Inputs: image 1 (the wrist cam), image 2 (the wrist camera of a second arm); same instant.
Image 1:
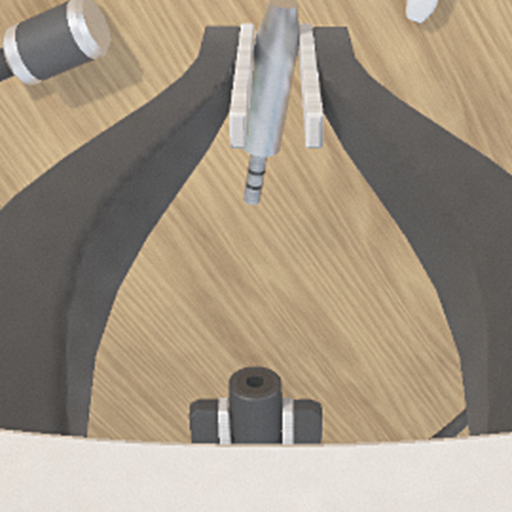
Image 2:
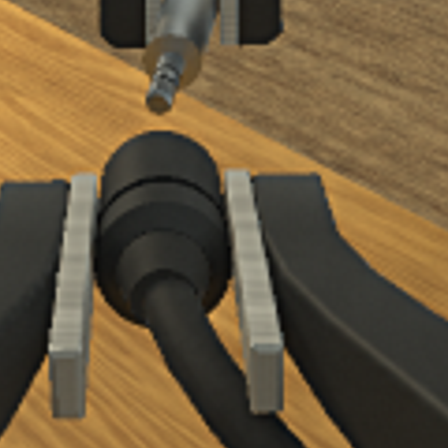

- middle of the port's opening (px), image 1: [254, 381]
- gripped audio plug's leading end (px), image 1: [251, 201]
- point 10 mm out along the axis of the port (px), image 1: [254, 348]
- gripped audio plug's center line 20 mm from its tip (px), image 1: [264, 118]
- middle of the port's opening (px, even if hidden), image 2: [160, 187]
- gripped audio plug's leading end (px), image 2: [158, 104]
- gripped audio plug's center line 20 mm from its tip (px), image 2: [177, 45]
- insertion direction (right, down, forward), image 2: [0.05, 0.22, -0.97]
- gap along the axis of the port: 45.4 mm
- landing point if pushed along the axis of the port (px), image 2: [161, 223]
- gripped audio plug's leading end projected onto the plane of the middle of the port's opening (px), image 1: [255, 371]
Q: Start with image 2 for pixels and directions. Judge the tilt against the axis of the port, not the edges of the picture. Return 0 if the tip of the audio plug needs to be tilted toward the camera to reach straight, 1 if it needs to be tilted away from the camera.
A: 0
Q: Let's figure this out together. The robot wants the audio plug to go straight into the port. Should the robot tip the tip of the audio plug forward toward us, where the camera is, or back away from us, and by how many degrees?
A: Forward toward us, 8 degrees.
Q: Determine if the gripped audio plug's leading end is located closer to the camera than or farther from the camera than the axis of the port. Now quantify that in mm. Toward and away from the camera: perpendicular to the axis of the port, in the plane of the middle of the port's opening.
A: 3.8 mm farther
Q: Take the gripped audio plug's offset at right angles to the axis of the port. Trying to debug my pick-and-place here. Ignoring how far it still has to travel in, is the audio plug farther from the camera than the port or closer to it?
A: Farther
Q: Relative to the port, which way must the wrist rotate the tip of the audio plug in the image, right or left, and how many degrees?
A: Right, 8 degrees
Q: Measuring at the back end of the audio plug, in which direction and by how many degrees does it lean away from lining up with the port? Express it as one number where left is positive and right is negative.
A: -8°
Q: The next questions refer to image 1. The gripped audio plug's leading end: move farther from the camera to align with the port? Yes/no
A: no
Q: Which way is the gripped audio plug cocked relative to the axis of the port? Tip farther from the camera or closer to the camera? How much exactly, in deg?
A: 9 degrees farther
